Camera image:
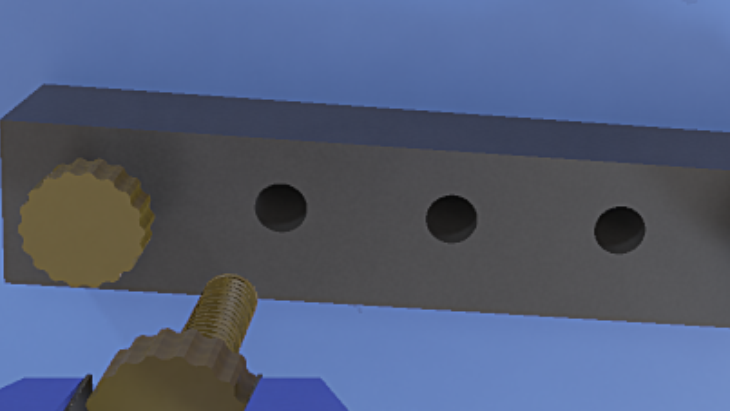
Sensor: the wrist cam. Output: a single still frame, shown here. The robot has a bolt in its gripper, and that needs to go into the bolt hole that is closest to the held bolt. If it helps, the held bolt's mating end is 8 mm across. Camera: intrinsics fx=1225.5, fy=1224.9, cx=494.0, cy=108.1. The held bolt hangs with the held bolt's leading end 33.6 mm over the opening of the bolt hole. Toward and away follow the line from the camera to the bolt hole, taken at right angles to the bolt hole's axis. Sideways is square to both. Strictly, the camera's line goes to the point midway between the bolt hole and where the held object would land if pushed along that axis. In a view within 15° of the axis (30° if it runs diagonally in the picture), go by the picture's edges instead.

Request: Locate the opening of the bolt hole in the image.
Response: (281, 208)

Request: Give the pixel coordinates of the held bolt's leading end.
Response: (230, 298)

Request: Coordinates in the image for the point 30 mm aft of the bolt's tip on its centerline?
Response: (177, 410)

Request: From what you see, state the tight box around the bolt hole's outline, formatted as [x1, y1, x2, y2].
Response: [254, 183, 307, 232]

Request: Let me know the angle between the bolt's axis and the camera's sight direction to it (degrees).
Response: 28.1 deg

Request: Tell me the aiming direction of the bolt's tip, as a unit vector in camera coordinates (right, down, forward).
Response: [0.00, -0.29, 0.96]

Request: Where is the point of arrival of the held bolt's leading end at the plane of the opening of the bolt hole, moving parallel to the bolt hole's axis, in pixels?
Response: (265, 211)

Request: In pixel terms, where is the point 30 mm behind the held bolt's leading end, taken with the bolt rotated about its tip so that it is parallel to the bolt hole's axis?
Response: (186, 408)

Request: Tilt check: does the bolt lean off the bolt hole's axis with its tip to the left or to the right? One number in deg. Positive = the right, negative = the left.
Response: 1.6

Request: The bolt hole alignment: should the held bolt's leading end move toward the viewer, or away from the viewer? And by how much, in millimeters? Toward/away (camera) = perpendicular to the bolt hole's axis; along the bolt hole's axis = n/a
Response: toward, 1.5 mm

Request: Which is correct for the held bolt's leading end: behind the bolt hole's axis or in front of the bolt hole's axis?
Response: behind

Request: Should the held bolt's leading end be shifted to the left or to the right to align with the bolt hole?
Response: right

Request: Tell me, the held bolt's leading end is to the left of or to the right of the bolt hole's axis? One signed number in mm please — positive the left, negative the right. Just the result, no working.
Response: 2.1

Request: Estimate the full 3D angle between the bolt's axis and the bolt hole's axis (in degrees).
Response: 2.0 deg
